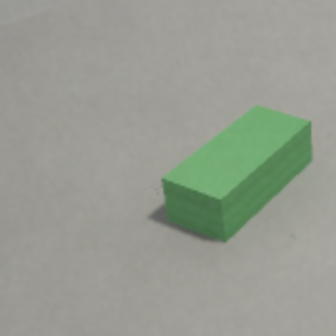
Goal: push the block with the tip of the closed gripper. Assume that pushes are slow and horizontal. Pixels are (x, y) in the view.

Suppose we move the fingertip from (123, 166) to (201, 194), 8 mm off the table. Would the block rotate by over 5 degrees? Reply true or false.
true
